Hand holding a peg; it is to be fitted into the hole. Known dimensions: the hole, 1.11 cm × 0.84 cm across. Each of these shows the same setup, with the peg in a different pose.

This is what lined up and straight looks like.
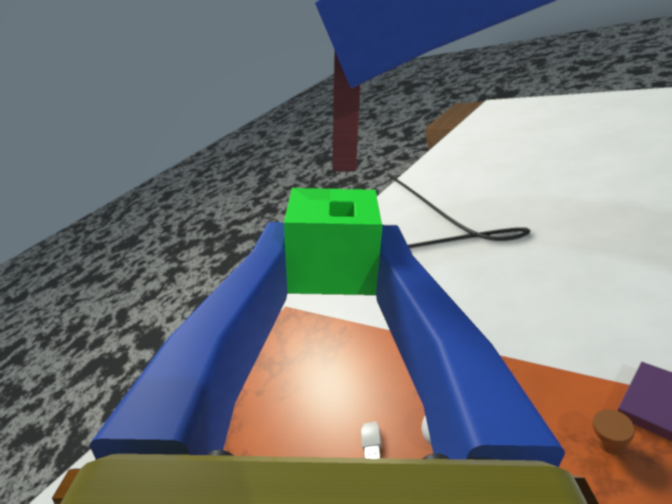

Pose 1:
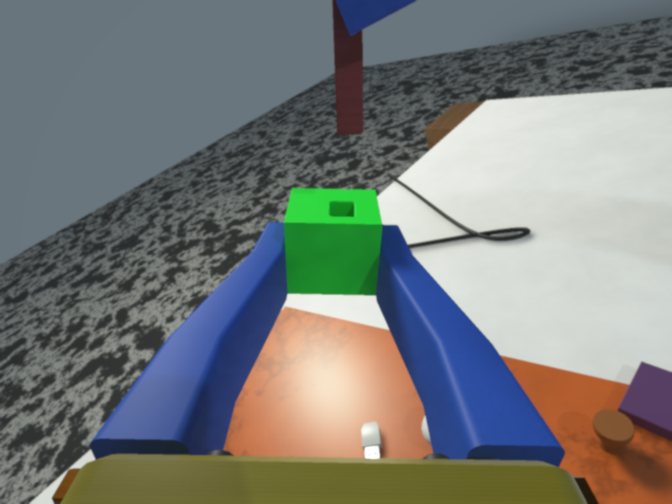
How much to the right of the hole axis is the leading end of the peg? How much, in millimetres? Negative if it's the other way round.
1.4
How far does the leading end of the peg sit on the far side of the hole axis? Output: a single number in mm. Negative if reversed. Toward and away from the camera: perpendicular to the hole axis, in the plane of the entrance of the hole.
-5.0

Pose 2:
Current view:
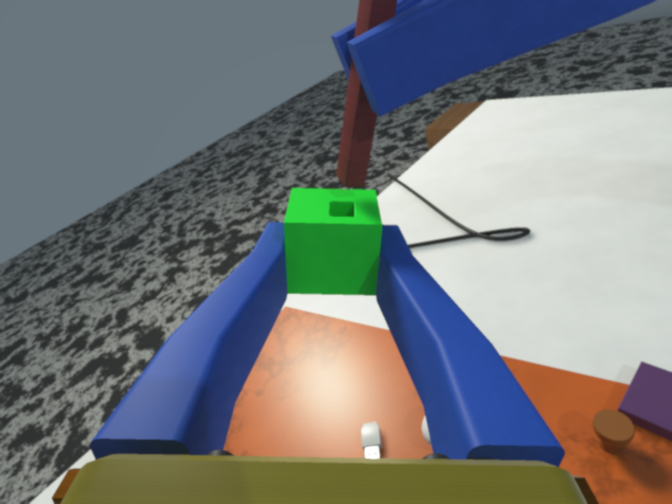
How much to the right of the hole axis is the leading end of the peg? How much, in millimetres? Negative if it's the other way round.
2.2
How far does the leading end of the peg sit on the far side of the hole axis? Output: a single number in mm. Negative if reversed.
10.3

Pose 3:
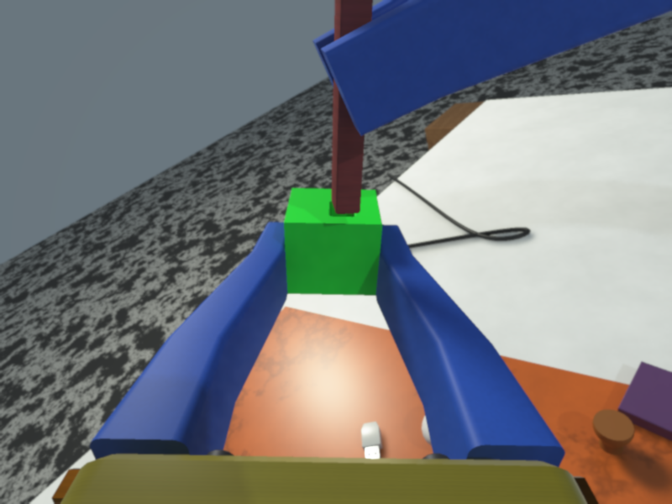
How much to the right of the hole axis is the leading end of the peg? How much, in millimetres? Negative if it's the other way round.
0.9
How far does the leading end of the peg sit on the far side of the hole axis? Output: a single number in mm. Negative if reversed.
-11.0

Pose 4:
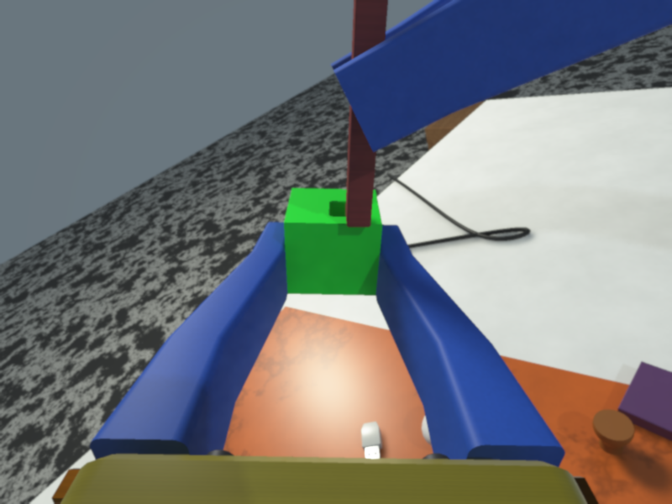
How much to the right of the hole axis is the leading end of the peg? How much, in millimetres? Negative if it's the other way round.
5.2
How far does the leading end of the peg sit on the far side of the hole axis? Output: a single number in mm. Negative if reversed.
-9.7

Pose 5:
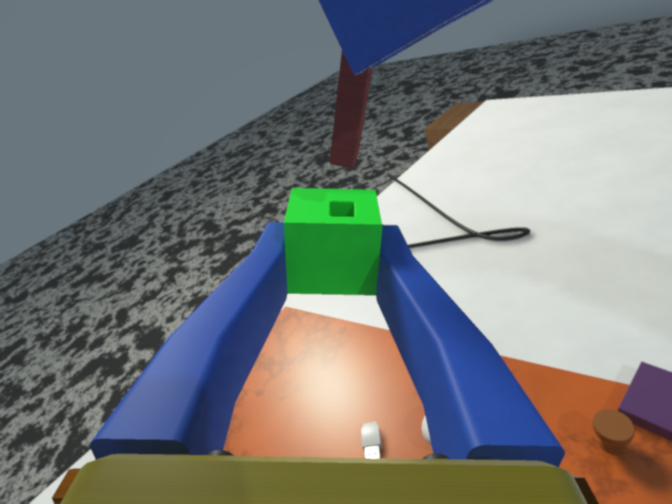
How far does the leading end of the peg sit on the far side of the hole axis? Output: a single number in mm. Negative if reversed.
-3.1

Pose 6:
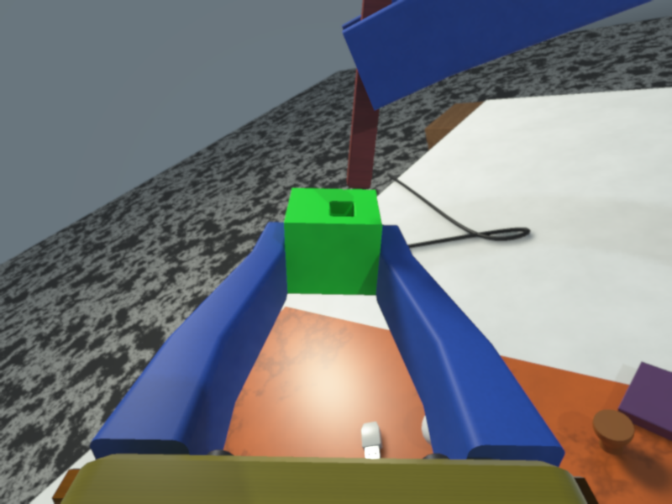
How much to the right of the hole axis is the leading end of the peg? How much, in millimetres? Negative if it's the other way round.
4.9
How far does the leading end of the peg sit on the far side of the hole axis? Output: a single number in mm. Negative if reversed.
-0.8

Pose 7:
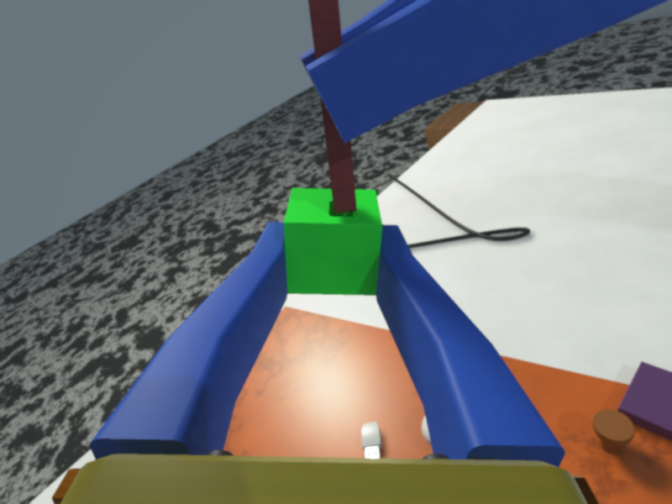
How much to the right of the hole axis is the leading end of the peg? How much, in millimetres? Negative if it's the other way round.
1.0
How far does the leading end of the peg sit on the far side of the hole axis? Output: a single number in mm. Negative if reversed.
-1.6
